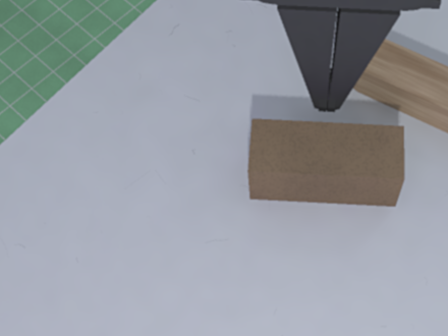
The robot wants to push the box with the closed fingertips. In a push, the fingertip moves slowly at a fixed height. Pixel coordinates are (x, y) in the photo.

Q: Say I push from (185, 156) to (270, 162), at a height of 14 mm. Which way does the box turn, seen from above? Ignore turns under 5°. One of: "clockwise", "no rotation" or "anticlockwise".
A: no rotation
